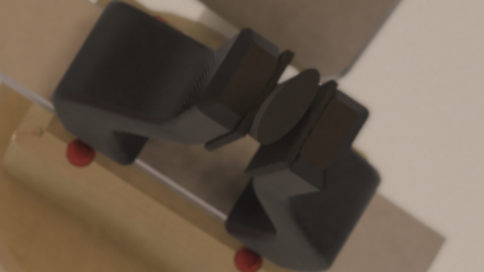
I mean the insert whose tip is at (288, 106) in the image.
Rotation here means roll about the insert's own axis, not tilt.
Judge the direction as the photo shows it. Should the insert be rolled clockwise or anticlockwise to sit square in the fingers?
anticlockwise
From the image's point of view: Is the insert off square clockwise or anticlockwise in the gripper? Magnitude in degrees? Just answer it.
clockwise, 4°
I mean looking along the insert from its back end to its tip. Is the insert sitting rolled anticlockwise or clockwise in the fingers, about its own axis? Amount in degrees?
anticlockwise, 4°
